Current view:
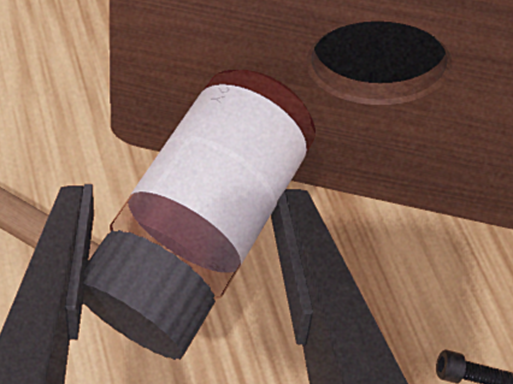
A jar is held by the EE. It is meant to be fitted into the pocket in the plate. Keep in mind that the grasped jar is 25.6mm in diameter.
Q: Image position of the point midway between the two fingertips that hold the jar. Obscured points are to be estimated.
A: x=183, y=200
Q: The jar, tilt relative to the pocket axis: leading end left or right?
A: right
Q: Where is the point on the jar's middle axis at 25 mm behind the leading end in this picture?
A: x=207, y=195
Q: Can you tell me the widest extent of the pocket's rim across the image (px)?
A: 136
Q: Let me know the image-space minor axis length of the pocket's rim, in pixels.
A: 78
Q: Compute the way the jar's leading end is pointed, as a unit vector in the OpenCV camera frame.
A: [0.53, -0.75, 0.39]
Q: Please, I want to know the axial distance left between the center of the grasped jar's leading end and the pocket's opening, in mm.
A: 10.3
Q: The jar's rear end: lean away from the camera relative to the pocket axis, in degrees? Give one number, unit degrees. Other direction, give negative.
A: -4
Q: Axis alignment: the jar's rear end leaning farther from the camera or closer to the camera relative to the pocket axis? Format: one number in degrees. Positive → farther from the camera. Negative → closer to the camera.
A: -4
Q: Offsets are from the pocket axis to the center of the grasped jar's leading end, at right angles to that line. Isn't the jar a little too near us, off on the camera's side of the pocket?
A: No
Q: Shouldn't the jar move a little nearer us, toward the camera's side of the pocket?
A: Yes
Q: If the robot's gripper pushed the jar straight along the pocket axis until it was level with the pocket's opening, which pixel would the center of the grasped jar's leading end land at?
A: x=270, y=67
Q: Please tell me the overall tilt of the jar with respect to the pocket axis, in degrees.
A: 19
